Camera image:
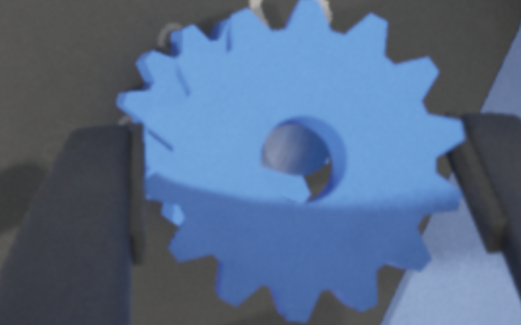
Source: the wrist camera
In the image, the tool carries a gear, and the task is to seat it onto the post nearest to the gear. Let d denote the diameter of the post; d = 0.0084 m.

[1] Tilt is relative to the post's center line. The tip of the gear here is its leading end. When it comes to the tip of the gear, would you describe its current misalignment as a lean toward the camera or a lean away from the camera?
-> Away

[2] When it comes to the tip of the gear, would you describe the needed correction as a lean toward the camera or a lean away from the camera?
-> Toward

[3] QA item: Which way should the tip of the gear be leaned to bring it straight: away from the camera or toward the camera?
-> The tip should be leaned 11° toward the camera.

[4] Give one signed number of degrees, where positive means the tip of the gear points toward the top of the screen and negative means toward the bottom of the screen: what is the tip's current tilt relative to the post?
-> -5

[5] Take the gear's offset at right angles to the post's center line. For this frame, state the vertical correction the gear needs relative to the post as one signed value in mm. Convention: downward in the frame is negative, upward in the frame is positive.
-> +2.8 mm

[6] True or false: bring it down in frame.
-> False

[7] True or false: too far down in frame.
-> True

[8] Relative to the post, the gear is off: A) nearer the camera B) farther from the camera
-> A
